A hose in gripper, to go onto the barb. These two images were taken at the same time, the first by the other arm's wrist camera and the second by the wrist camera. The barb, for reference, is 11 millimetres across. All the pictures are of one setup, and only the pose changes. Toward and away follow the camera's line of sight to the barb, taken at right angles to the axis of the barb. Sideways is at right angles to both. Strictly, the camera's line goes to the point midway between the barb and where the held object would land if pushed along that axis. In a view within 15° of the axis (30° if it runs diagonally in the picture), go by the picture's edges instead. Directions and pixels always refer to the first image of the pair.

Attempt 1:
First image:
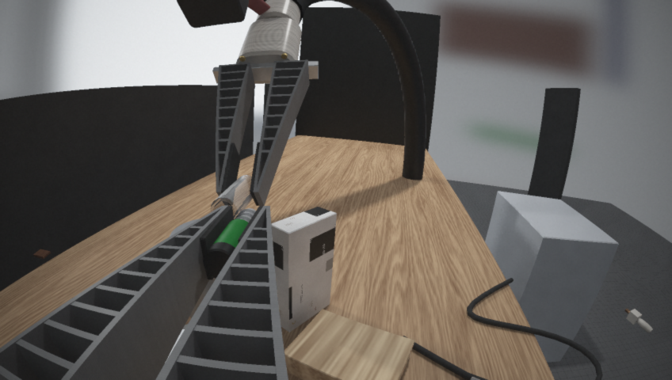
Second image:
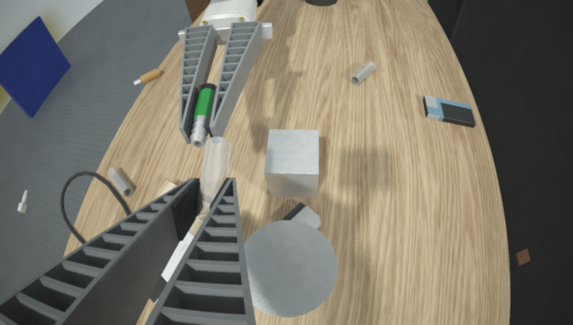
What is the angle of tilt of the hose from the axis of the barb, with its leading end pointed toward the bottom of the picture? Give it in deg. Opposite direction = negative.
0.0
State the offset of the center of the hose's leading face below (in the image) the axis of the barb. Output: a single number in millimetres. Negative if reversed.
-1.7
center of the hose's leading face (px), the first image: (224, 212)
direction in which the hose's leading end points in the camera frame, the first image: [0.02, 0.28, -0.96]
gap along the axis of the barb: 1.4 mm

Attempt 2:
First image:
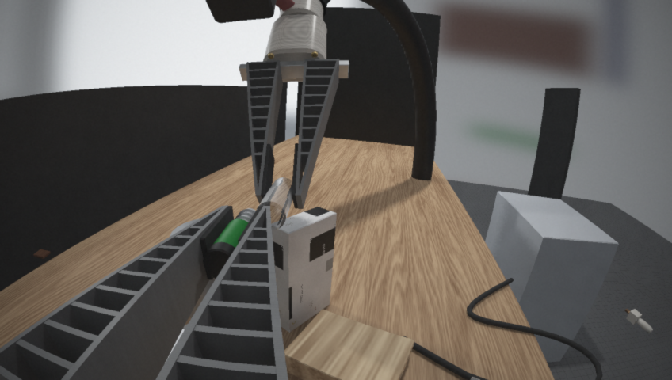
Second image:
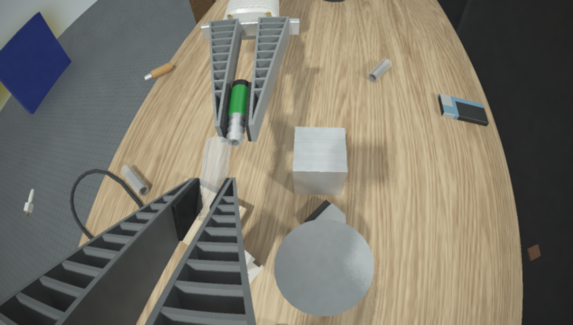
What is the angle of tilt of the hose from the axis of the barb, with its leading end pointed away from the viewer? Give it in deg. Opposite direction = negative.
0.0
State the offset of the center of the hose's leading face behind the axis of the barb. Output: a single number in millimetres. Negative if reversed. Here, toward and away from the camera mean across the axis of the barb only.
-5.5
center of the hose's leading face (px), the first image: (270, 216)
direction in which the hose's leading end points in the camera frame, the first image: [0.02, 0.28, -0.96]
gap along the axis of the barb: 0.2 mm

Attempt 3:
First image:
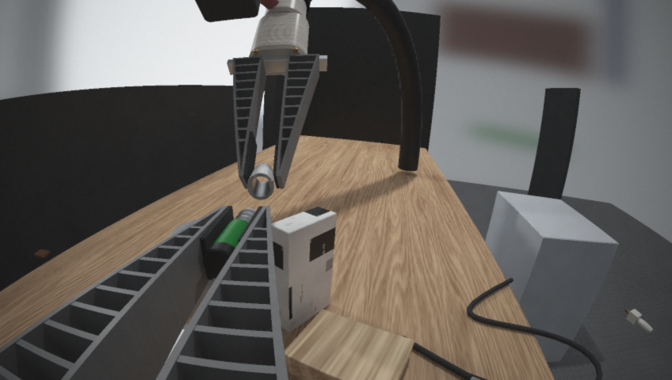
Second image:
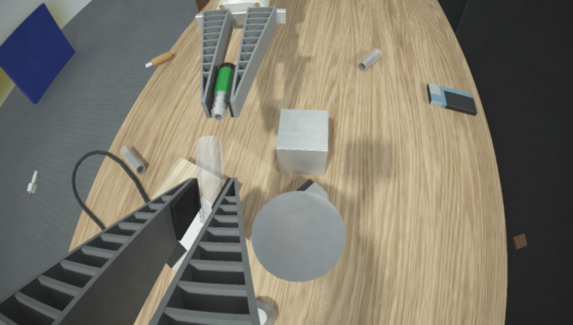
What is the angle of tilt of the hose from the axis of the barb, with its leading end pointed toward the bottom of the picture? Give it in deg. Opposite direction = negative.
-4.6
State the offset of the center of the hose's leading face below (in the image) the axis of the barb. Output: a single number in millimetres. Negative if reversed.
-8.3
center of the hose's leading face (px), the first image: (260, 186)
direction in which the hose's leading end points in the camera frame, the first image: [0.20, 0.20, -0.96]
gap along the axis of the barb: 23.9 mm

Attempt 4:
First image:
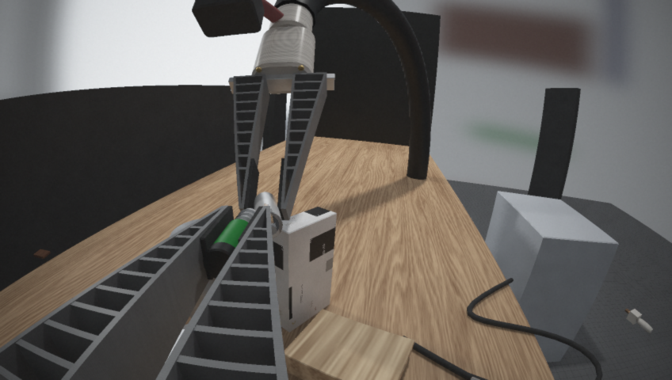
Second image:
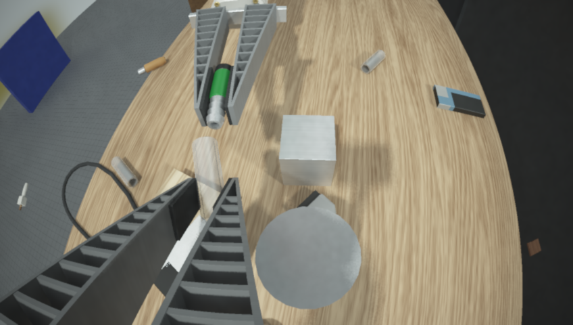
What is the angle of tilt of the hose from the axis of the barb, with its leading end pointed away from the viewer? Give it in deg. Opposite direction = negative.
-10.4
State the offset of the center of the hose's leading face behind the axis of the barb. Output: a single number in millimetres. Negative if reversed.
+3.0
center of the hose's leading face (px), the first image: (268, 225)
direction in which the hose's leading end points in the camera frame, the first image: [0.25, 0.21, -0.95]
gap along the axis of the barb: 7.1 mm
